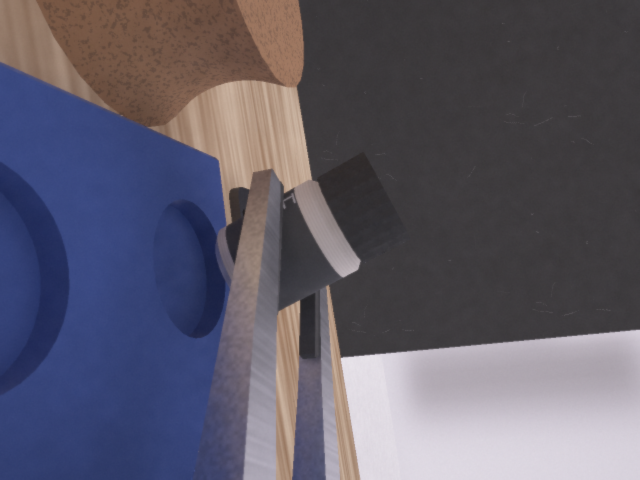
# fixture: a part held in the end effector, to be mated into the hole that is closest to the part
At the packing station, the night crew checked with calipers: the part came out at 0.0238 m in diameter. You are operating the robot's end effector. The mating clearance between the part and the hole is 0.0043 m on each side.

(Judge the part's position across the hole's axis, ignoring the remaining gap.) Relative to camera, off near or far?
Far

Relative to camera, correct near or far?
Near

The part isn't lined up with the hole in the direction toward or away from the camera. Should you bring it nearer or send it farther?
Nearer

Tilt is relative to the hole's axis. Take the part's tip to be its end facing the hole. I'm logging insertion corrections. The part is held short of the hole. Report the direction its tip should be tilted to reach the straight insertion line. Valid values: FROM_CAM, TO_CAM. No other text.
FROM_CAM

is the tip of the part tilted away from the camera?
no

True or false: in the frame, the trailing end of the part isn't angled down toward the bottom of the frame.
True

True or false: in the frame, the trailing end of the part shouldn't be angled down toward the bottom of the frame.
False

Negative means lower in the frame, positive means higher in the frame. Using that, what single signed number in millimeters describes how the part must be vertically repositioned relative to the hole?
+3.4 mm
